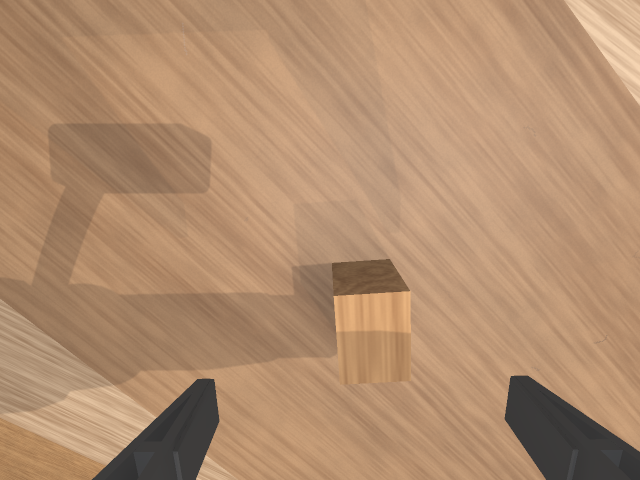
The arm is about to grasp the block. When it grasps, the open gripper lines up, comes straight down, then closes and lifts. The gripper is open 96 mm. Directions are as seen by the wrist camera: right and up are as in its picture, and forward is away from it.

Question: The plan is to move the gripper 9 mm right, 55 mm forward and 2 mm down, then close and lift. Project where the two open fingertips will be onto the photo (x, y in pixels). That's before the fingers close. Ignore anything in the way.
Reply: (270, 350) and (461, 348)

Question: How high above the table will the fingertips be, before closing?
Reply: 13 mm

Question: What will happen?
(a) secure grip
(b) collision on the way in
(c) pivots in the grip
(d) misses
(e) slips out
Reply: a
